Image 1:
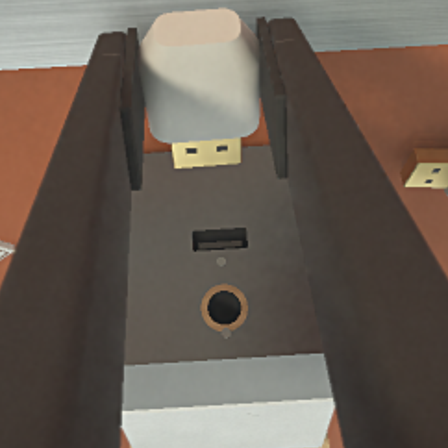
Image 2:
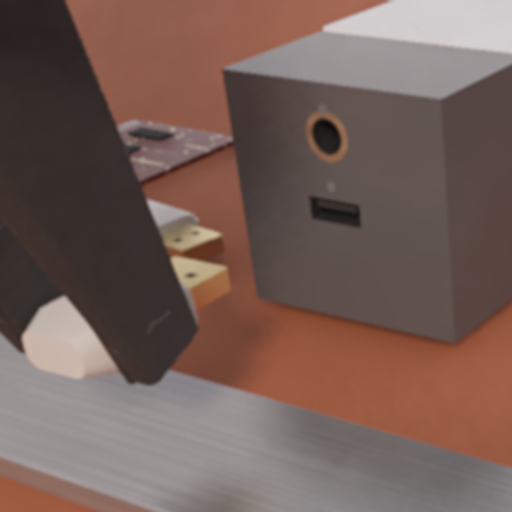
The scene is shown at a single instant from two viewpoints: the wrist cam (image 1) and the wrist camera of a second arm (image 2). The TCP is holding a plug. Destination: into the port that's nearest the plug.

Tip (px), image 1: [207, 155]
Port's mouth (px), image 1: [219, 239]
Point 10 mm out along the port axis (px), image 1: [218, 218]
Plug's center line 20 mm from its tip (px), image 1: [201, 90]
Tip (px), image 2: [203, 273]
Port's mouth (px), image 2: [335, 212]
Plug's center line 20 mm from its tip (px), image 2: [123, 317]
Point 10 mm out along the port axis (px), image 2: [305, 228]
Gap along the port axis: 41 mm
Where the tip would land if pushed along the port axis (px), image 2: [338, 199]
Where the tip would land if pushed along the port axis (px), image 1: [214, 251]

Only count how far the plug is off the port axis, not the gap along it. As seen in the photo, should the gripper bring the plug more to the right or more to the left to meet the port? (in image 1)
It should bring it more to the right.

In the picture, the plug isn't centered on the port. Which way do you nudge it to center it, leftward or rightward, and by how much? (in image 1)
Rightward, 1 mm

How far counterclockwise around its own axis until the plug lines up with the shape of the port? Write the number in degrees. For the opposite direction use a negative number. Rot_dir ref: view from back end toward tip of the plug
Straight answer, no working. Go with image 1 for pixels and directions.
-1

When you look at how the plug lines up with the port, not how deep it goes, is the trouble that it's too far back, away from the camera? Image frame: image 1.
No

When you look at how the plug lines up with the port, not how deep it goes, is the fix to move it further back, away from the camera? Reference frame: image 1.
Yes

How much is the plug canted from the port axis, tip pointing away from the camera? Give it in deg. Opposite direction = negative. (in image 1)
0
